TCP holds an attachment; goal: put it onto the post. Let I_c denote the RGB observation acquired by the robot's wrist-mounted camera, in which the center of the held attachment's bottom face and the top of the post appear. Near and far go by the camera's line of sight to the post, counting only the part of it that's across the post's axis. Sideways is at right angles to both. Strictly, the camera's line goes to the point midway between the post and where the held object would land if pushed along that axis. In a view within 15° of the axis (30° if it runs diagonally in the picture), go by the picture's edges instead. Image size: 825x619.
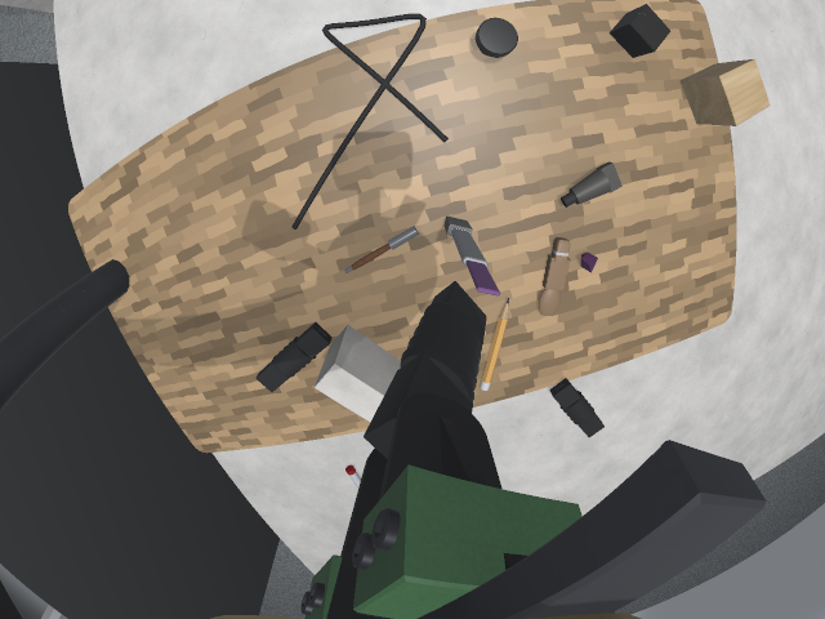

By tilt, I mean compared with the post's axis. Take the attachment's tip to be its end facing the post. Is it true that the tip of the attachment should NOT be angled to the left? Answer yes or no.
no
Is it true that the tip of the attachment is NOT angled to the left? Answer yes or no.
yes
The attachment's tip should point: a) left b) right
a
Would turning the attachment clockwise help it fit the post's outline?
No.
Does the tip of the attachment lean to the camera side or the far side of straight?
It leans to the far side, by 6°.
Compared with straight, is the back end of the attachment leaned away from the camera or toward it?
Toward the camera
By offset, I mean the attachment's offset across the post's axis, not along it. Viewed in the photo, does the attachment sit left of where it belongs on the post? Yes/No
Yes
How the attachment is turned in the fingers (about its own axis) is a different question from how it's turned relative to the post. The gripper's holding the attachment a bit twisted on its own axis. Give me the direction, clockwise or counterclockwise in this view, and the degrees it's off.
Clockwise, 21°
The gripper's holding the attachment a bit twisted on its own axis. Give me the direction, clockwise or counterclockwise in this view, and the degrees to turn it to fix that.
Counterclockwise, 21°
